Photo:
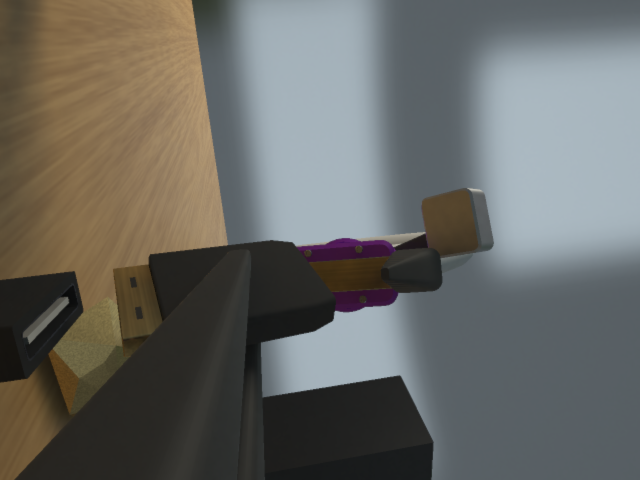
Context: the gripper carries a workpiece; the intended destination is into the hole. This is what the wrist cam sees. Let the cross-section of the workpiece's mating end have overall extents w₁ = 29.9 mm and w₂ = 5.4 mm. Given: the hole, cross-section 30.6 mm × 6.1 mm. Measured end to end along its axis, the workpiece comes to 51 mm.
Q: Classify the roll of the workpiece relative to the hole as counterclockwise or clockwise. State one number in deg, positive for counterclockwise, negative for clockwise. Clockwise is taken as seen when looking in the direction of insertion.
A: 16

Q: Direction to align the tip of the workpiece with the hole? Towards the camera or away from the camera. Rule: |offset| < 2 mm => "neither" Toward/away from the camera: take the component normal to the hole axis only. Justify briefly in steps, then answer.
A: Tip at [117, 309], hole at [53, 317]
Gap along the axis ≈ 14.5 mm
Pushed straight in, it lands at [53, 317]
Its miss has a component of 0.0 px away from the camera
Scale that way ≈ 1.86 px/mm
Offset = 0.0 / 1.86 = 0.0 mm
=> neither

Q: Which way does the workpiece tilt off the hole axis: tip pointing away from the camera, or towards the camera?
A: towards

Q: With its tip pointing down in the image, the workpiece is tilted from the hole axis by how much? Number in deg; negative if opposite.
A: 2
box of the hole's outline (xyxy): [21, 284, 78, 360]
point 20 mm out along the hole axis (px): [141, 306]
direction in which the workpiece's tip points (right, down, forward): [-0.91, 0.11, -0.41]
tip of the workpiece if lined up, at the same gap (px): [117, 309]
